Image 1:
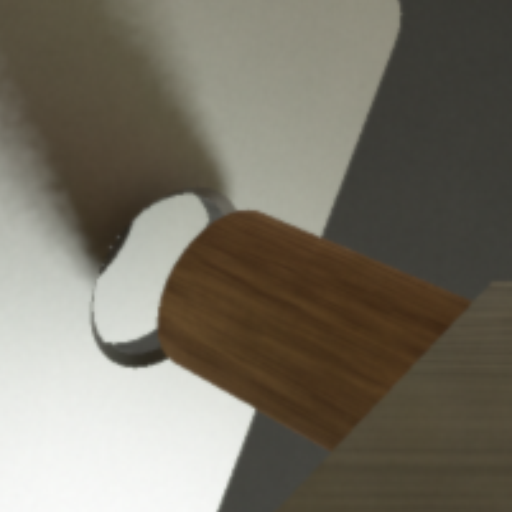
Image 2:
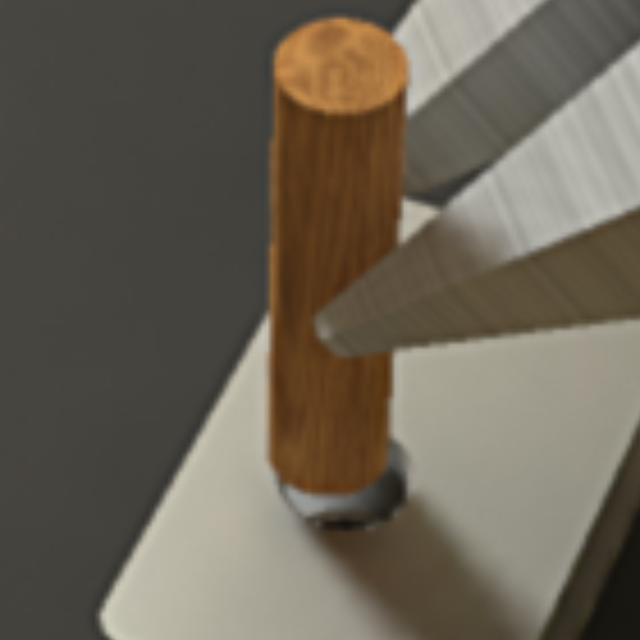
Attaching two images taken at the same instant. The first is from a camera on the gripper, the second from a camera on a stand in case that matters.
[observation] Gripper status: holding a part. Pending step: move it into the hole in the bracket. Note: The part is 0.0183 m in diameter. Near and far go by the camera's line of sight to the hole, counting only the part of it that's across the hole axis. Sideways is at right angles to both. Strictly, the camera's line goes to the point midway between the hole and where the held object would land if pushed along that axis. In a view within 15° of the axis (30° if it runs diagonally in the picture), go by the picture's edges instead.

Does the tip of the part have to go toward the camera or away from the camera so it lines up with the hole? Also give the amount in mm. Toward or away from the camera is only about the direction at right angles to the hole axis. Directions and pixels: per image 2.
0.4 mm toward
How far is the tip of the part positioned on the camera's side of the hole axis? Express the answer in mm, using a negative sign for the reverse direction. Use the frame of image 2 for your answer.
-0.4
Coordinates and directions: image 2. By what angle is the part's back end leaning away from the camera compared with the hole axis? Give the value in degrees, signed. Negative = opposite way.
0
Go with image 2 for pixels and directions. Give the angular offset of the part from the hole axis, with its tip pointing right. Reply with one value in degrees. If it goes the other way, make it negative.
-1
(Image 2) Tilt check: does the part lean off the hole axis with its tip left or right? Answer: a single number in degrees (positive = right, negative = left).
-1
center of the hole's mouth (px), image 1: (172,276)
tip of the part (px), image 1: (225,288)
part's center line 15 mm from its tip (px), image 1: (321,335)
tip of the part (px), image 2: (327,449)
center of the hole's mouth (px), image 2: (346,476)
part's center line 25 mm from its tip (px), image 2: (331,337)
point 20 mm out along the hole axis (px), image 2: (348,387)
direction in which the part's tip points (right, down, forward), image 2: [-0.01, 0.73, 0.68]
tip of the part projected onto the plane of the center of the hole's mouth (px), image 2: (327,474)
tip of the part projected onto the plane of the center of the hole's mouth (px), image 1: (192,272)
